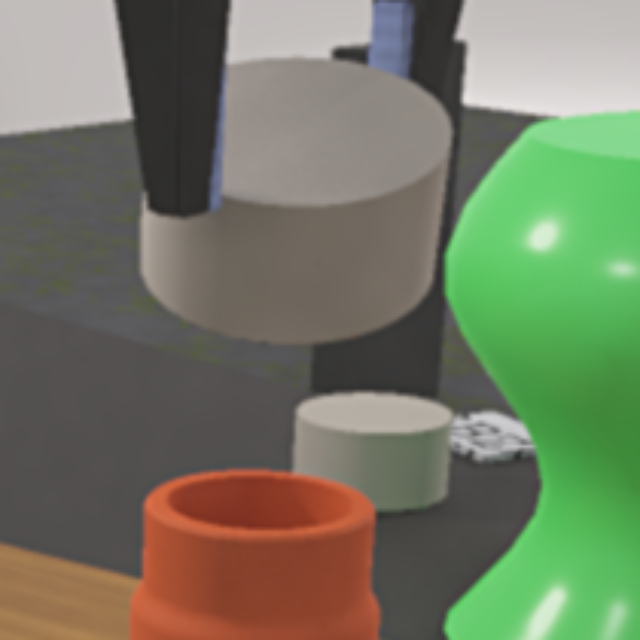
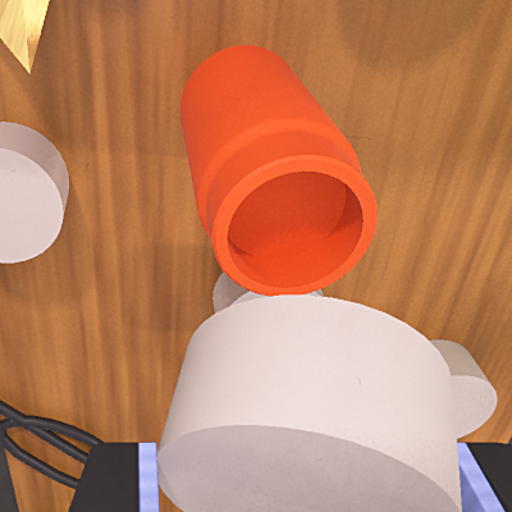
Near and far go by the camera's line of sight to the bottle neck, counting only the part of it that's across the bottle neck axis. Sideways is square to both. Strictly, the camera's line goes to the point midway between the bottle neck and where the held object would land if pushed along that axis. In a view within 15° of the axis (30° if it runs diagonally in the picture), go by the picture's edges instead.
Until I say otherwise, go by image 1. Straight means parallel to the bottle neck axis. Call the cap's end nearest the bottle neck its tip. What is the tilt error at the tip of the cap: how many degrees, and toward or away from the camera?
21° away from the camera
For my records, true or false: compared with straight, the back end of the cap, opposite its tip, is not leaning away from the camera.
True
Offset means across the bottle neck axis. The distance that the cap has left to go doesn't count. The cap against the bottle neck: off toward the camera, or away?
toward the camera
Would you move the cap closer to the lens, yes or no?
No
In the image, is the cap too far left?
No
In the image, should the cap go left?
Yes
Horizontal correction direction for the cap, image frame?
left
